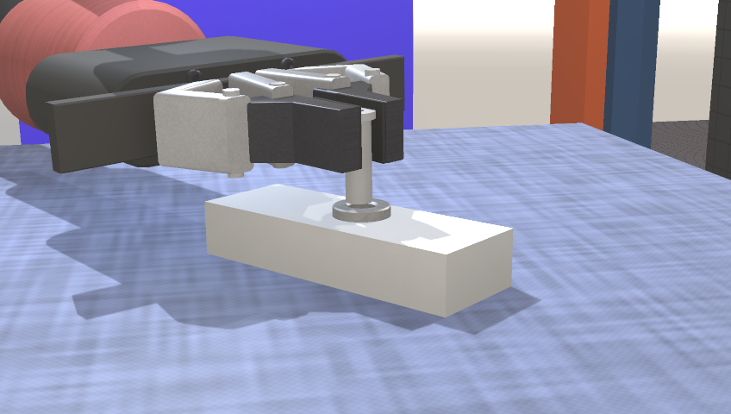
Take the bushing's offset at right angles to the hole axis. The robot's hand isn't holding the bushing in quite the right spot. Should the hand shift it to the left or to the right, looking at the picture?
It should shift it to the right.
